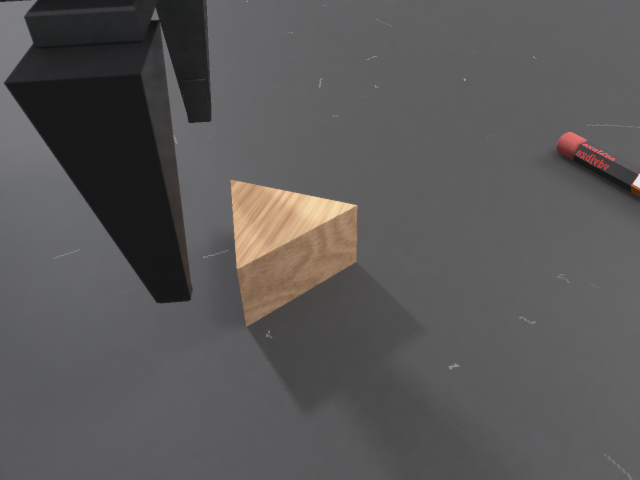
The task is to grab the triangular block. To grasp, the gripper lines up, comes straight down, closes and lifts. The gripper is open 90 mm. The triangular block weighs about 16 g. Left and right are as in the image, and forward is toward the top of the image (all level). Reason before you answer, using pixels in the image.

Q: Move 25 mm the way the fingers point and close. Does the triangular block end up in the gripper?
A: Open fingertips: (210, 177) and (192, 352)
Their height above the table: 14 mm
Way in: clear.
Between the pads: nothing. They close 6 mm to the side of it.
Answer: No.
